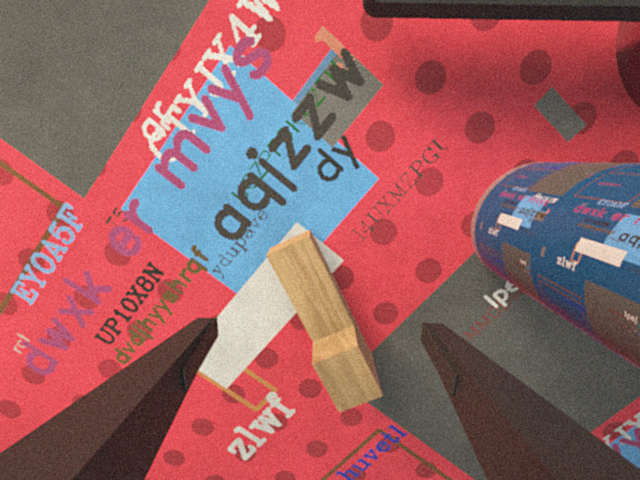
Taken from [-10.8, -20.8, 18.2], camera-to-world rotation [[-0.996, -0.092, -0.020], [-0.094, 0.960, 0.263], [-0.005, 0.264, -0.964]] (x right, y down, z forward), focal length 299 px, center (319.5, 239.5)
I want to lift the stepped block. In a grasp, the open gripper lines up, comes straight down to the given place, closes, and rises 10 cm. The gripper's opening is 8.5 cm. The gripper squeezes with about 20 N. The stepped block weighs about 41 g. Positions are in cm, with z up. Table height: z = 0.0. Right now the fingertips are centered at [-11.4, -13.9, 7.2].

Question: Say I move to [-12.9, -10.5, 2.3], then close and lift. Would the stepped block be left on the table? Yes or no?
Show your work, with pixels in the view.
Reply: Open fingertips: [269, 334] and [410, 338]
Their height above the table: 2.3 cm
Way in: clear.
The fingers overlap it by 1.4 cm from their tips.
They meet a corner or a slope.
That's too steep for friction to hold.
Answer: Yes

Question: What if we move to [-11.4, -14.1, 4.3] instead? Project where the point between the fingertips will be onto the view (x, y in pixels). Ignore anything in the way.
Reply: [321, 295]

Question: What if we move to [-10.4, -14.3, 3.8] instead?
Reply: [302, 284]
